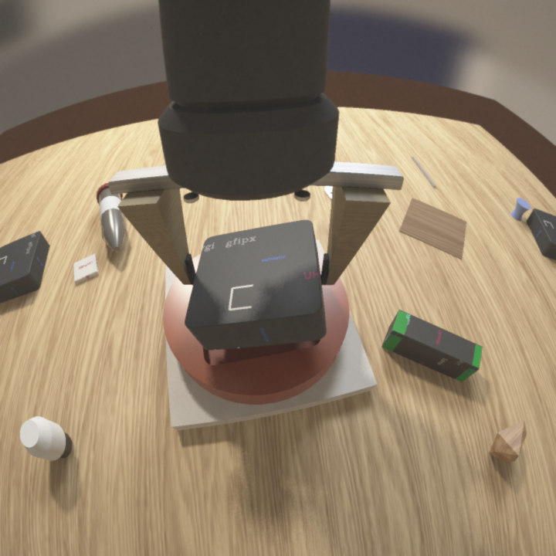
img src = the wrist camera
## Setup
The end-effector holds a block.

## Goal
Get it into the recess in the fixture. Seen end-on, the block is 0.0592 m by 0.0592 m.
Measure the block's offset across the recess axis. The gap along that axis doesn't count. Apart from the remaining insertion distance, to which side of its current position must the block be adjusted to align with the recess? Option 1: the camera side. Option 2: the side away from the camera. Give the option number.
2
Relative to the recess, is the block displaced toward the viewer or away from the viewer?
Toward the viewer
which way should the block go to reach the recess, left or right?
left
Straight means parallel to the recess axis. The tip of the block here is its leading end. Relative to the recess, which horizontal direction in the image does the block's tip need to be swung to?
Left
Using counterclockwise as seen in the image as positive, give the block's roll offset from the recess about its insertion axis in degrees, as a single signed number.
-13
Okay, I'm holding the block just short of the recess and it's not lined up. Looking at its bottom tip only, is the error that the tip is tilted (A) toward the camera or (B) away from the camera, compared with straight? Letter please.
A
